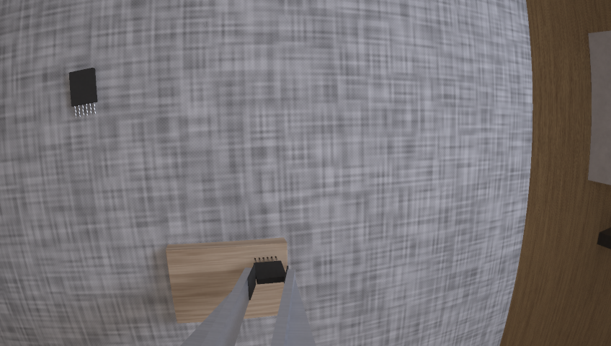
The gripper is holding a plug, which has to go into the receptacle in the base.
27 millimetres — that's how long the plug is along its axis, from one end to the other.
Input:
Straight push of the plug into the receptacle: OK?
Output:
Not yet. Swing the plug's rear end 2.4 degrees right, pivoting on its tip. Move the plug 0.8 mm towards the camera. Then guide it straight in.
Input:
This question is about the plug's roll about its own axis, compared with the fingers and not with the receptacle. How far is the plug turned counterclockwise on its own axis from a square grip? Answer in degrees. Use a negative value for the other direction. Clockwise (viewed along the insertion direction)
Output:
0.0
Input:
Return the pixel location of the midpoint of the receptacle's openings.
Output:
(265, 258)
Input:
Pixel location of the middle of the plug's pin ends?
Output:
(265, 259)
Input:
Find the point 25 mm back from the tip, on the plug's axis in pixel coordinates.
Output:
(271, 278)
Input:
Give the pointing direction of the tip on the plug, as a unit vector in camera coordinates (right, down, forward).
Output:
[-0.23, -0.20, 0.95]
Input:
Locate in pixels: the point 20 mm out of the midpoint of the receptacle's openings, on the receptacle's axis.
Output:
(270, 271)
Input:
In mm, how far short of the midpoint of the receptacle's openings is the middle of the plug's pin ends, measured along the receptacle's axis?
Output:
0.4 mm
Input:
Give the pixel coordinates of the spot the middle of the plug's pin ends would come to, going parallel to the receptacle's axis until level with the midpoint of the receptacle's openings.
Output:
(265, 259)
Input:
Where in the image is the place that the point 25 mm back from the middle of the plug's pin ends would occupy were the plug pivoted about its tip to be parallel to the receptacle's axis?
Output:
(273, 277)
